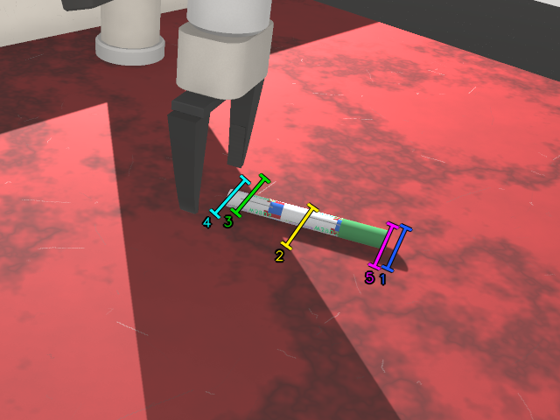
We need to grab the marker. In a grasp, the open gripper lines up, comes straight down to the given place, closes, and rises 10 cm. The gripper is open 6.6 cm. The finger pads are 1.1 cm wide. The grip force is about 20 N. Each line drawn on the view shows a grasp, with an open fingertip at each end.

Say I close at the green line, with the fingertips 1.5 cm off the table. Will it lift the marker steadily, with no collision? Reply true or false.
false
